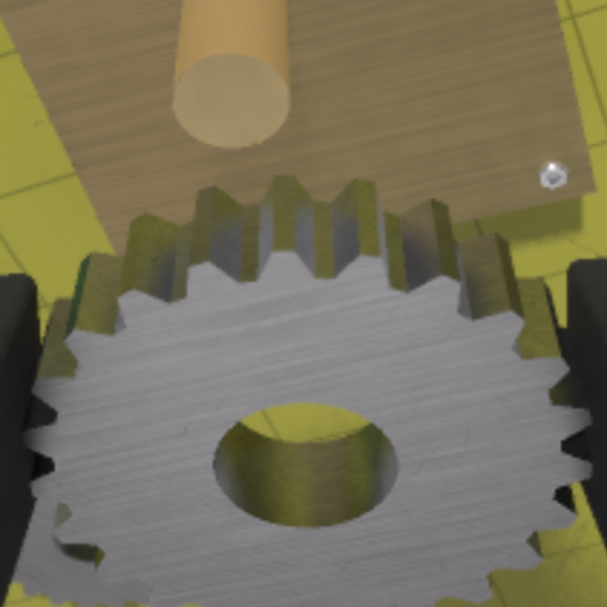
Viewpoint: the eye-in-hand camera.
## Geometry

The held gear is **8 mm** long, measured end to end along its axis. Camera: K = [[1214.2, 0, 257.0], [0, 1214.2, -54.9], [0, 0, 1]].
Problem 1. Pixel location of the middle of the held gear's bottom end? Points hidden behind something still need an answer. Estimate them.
(304, 384)

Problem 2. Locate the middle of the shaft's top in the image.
(230, 101)

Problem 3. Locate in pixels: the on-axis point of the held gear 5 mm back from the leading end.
(305, 434)

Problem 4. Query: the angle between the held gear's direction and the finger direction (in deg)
18°

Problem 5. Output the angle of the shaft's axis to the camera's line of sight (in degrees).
37°

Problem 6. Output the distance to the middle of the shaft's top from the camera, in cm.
13.5 cm

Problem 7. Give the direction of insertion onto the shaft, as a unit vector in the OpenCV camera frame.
[0.01, -0.50, 0.87]

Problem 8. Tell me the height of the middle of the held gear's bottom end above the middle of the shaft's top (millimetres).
38 mm

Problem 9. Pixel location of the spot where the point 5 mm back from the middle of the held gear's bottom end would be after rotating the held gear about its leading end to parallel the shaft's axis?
(306, 435)

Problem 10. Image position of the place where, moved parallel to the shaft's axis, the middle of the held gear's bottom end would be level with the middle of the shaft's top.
(295, 102)

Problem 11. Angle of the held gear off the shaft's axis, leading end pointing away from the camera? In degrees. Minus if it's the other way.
1

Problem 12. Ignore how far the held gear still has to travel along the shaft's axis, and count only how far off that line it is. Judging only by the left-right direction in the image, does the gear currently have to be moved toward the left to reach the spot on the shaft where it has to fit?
Yes

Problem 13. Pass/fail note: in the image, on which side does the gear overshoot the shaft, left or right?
Right

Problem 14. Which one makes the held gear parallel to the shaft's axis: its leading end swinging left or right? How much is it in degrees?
left, 1°
